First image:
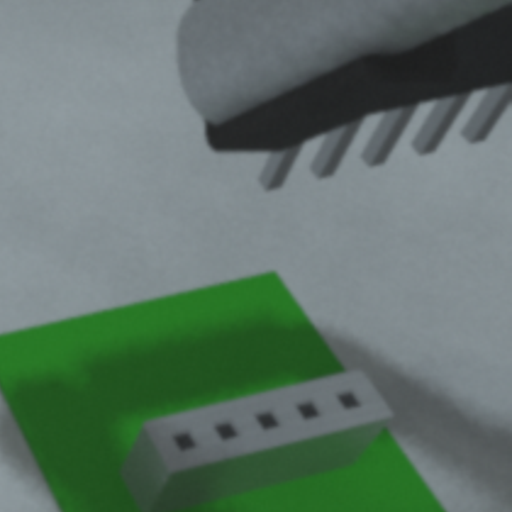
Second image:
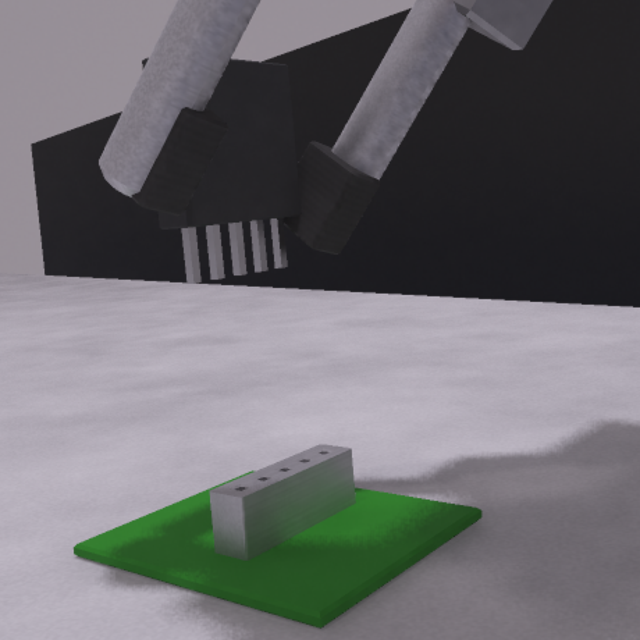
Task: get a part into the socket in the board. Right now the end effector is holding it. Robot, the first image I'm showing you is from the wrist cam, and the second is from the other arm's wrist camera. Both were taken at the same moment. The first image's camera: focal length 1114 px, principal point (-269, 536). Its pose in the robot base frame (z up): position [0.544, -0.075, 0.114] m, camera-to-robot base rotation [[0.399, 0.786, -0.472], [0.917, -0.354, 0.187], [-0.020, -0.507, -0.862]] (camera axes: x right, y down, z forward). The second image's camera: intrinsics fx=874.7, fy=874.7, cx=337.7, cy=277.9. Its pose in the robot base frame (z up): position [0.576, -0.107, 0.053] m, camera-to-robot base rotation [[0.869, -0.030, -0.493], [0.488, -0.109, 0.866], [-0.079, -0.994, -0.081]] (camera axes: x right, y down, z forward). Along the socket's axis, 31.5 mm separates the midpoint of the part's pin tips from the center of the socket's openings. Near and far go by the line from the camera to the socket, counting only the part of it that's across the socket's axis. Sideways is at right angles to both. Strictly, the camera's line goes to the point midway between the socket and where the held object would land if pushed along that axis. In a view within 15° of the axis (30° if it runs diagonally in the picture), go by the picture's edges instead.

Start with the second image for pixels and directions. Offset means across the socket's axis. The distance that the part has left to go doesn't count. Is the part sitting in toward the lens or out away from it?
out
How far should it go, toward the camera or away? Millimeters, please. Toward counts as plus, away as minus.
+4.1 mm
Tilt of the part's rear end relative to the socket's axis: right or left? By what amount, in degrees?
Left, 1°
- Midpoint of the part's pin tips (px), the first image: (371, 160)
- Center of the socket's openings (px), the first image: (268, 419)
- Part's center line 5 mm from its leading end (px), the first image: (398, 114)
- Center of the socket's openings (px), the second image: (284, 468)
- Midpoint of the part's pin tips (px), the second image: (240, 274)
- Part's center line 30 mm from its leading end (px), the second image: (221, 87)
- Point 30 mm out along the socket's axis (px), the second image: (268, 283)
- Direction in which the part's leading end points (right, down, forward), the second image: [0.09, 0.99, 0.09]
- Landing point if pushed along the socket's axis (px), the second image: (257, 464)
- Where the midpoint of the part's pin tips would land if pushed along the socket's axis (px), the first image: (241, 378)
